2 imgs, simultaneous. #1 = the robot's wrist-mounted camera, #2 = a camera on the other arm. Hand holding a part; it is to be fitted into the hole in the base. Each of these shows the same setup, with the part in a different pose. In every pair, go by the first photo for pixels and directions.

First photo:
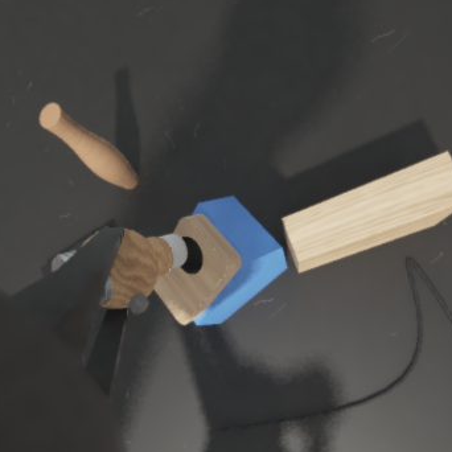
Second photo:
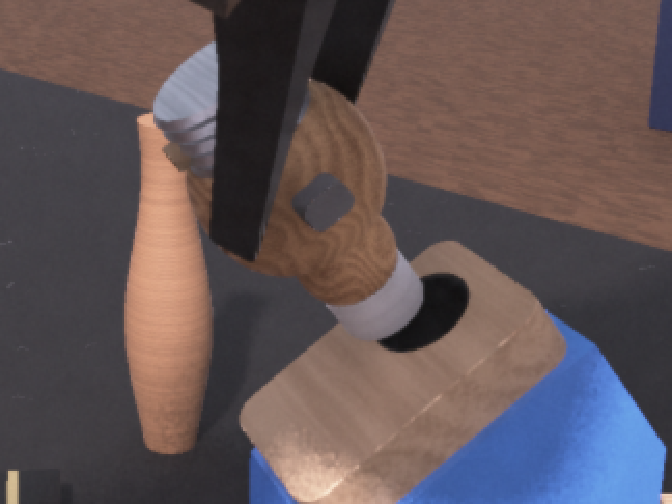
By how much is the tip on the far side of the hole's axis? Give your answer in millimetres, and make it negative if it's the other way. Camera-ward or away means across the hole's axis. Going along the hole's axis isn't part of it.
8.2

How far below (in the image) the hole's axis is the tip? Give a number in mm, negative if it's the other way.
-5.4

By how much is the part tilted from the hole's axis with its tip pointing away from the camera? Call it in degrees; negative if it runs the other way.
0

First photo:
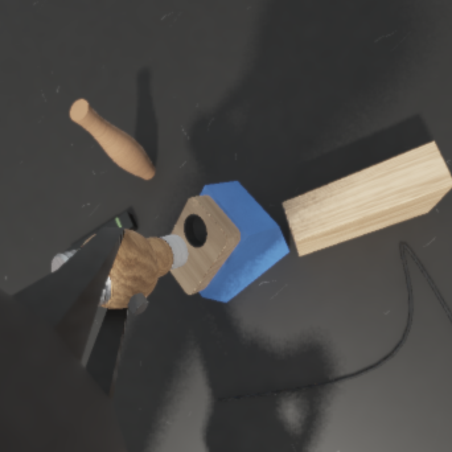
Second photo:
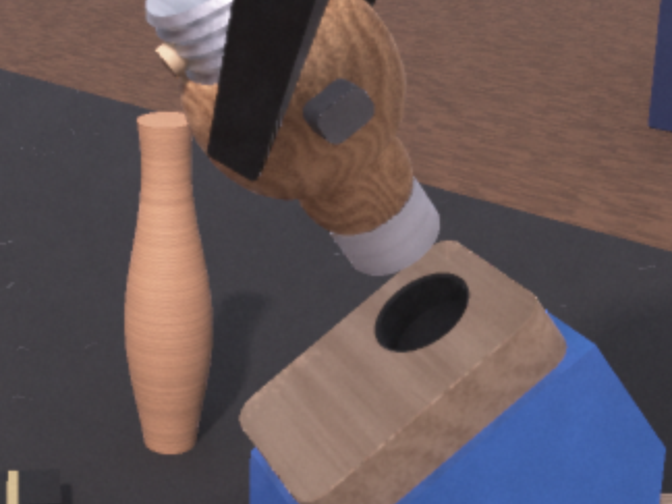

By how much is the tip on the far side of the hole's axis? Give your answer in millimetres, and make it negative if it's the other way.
-8.7

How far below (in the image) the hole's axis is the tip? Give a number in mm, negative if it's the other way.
8.3

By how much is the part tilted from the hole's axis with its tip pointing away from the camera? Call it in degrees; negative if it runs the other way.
2

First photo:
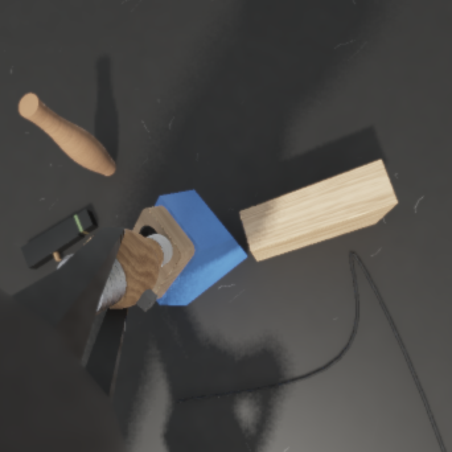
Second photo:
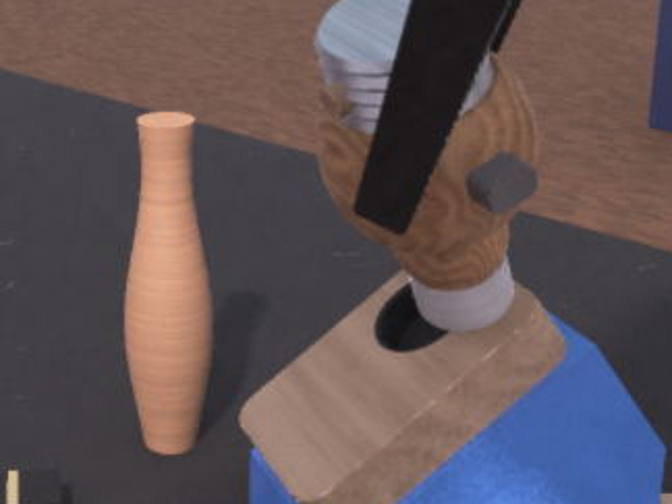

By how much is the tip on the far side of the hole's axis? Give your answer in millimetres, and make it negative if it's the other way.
-11.4

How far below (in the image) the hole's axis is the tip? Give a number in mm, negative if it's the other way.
5.8

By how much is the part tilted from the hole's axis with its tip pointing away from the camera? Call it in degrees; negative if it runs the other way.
17
